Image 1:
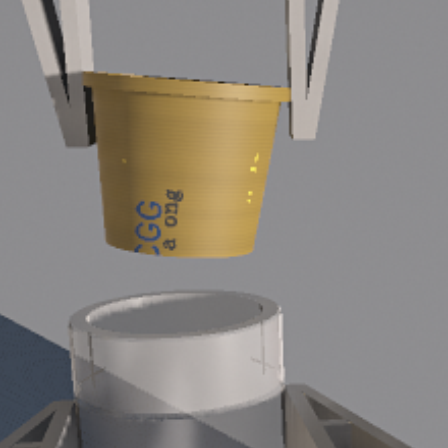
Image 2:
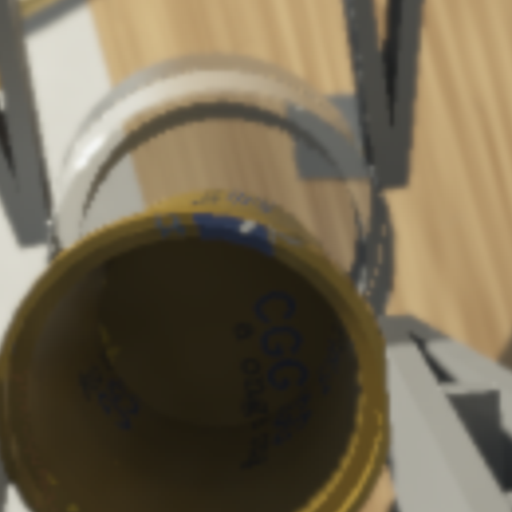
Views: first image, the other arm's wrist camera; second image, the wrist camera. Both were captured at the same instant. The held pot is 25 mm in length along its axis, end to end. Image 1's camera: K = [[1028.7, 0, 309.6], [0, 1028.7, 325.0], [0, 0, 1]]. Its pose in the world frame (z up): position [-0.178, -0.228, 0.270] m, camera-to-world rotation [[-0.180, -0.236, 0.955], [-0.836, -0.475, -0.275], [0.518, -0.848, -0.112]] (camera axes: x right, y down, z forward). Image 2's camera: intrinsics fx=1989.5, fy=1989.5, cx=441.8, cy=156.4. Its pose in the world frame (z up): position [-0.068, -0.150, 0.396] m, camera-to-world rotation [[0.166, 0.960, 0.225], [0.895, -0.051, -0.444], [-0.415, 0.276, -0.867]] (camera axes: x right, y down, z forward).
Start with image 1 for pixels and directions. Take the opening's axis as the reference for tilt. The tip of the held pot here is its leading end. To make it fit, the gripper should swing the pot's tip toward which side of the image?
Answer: Right
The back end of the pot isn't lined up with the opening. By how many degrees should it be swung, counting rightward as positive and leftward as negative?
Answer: -6°
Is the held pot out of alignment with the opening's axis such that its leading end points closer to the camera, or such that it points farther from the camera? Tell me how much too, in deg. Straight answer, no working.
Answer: 0°
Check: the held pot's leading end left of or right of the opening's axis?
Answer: right
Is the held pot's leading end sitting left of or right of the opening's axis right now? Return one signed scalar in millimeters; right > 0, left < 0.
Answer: 1.3
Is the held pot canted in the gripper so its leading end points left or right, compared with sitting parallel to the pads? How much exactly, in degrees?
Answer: left, 6°
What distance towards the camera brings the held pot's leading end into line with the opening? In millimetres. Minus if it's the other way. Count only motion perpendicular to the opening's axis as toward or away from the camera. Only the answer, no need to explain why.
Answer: 1.9
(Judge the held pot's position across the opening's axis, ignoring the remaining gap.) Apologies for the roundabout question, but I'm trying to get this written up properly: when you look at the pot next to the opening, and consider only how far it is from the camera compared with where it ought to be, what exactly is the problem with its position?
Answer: It's too far from the camera
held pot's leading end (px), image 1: (180, 244)
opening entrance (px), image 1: (175, 311)
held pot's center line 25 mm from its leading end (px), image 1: (188, 81)
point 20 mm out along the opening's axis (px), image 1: (167, 184)
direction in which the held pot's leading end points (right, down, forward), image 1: [-0.08, 0.97, 0.23]
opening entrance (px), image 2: (223, 261)
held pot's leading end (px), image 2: (216, 312)
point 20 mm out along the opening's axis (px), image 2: (233, 320)
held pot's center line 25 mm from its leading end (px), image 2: (194, 406)
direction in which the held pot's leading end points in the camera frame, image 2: [-0.04, -0.22, 0.98]
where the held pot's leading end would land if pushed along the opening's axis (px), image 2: (212, 282)
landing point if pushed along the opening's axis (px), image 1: (183, 308)
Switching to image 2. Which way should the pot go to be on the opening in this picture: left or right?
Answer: right
